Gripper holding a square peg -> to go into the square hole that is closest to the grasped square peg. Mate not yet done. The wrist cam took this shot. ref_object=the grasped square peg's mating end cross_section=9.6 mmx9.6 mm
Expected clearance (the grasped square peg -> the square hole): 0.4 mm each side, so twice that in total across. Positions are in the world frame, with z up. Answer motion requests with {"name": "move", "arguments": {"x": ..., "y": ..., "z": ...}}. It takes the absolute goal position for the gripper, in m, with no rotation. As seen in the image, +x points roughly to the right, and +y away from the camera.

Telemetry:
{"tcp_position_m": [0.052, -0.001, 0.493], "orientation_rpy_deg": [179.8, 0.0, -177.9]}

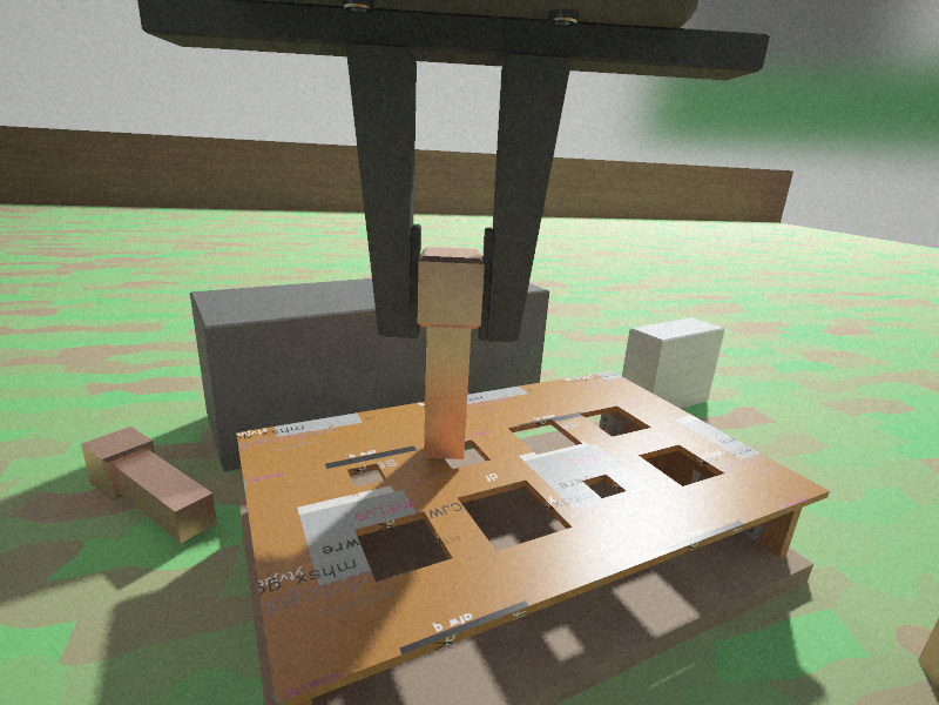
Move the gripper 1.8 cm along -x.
{"name": "move", "arguments": {"x": 0.034, "y": -0.001, "z": 0.493}}
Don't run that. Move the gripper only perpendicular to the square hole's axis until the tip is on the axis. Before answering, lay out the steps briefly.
Now at [0.052, -0.001, 0.493]
Move by [0.005, 0.001, 0.000]
x: 0.052 + 0.005 = 0.057
y: -0.001 + 0.001 = 0.000
z: 0.493 + 0.000 = 0.493
Answer: {"name": "move", "arguments": {"x": 0.057, "y": 0.000, "z": 0.493}}
